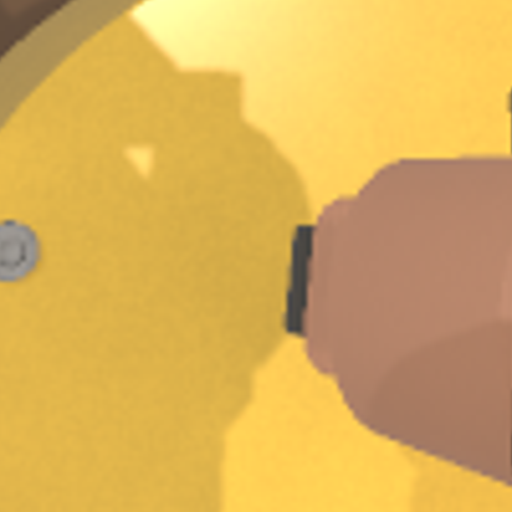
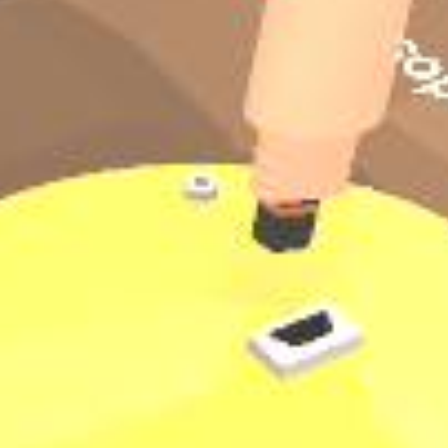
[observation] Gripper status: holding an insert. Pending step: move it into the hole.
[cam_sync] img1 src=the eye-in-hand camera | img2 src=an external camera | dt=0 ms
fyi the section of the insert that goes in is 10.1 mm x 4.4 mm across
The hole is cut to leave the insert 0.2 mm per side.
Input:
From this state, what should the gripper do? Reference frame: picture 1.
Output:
Swing the insert's rear end 2.7 degrees left and 7.5 degrees down in the image, pivoting on its tip. Twist it 11.3 degrees counterclockwise, as seen from its rear end. Move the insert 13 mm right and 5 mm down in the image. Then guide it straight in.
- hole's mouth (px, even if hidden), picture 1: x=410, y=305
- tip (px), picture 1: x=307, y=279
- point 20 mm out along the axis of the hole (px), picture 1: x=488, y=351
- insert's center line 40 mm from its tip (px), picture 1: x=488, y=308
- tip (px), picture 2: x=285, y=243
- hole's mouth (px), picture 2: x=305, y=330
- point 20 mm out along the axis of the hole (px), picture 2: x=312, y=221
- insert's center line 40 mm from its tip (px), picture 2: x=336, y=14
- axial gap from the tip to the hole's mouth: 6 mm
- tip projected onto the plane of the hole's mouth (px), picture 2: x=283, y=275
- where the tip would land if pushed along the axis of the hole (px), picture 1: x=290, y=268
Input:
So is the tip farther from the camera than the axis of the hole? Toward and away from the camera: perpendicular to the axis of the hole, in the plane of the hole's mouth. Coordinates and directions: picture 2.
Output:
yes
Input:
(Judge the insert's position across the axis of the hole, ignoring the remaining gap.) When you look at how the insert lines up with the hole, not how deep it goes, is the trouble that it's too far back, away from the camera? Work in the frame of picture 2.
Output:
Yes
